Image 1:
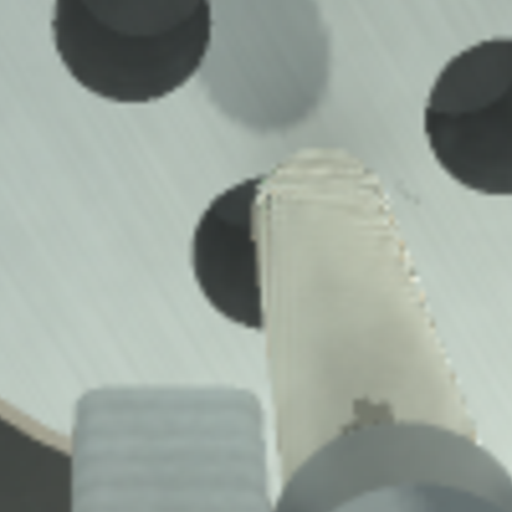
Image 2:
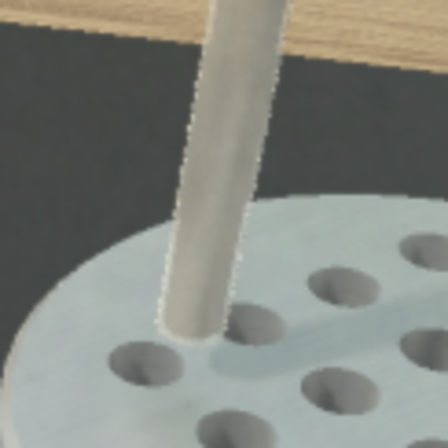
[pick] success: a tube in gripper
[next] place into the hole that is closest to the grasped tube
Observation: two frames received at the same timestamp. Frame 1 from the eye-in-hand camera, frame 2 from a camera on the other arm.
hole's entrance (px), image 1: [269, 254]
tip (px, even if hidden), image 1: [321, 214]
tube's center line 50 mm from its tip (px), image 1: [353, 353]
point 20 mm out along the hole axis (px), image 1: [276, 303]
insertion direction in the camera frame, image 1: [0.03, -0.23, 0.97]
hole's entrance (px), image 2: [146, 363]
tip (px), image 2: [190, 329]
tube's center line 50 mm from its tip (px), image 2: [244, 39]
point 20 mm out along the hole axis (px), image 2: [163, 263]
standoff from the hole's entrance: 9.8 mm
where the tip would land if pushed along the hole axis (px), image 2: [181, 377]
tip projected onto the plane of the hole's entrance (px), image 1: [316, 193]
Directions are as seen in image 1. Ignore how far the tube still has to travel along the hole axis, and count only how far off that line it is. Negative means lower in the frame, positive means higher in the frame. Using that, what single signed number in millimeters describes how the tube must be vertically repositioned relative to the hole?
-5.3 mm
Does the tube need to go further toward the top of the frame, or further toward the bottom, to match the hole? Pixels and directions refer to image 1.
Further toward the bottom
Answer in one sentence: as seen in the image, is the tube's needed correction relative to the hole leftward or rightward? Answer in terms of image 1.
Its needed correction is leftward.
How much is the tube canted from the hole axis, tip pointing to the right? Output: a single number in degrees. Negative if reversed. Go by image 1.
0
